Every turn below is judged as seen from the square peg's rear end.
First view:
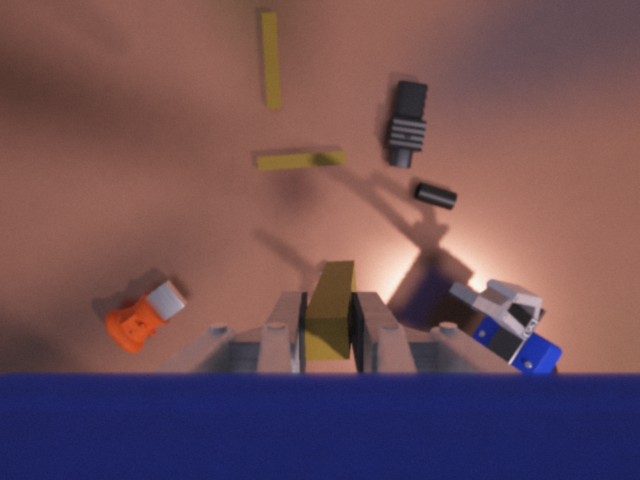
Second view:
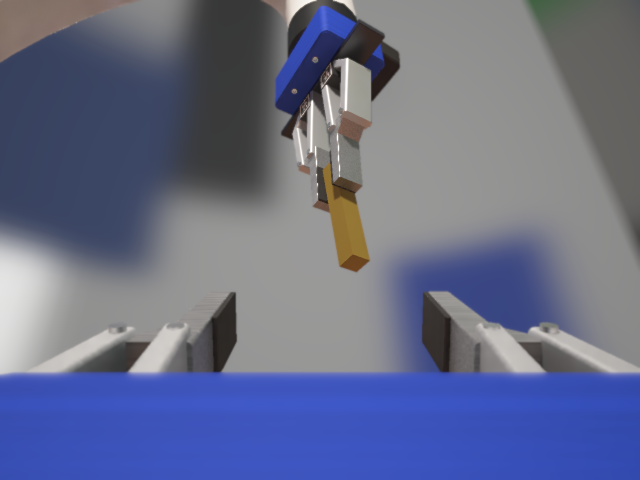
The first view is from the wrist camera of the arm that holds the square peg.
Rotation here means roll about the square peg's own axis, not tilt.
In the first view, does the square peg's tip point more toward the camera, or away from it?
away

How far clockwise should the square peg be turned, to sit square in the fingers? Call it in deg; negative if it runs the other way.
4.2

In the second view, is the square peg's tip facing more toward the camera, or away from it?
toward
